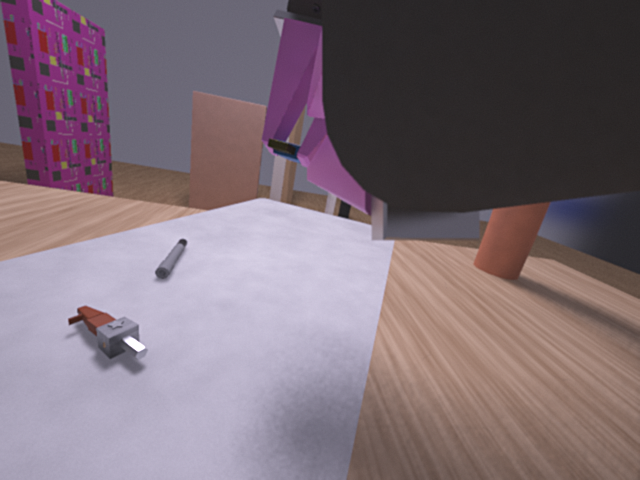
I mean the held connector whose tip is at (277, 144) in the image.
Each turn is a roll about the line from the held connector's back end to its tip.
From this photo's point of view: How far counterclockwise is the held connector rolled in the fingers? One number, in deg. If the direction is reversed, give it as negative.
4.4
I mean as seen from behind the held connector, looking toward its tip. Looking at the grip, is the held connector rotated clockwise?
Yes
